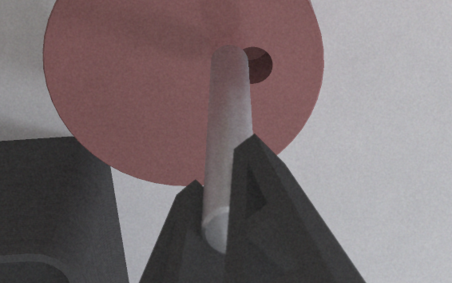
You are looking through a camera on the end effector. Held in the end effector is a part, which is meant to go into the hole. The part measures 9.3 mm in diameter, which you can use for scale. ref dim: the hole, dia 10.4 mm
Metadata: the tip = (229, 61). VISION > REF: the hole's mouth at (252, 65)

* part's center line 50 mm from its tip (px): (229, 160)
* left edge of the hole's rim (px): (232, 66)
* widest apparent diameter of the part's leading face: 32 px
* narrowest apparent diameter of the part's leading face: 29 px
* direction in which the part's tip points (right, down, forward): [0.00, -0.41, 0.91]
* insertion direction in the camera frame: [-0.02, -0.44, 0.90]
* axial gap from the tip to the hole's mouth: 4.0 mm
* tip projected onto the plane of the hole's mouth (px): (229, 54)
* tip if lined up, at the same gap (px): (253, 72)

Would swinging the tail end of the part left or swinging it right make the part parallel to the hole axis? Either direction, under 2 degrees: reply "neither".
neither

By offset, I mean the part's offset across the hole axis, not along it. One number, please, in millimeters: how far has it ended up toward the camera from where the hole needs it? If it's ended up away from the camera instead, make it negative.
+3.5 mm

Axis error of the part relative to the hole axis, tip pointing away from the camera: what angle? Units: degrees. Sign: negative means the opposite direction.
2

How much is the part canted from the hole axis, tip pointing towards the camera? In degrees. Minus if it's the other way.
-2
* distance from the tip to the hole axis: 6.7 mm
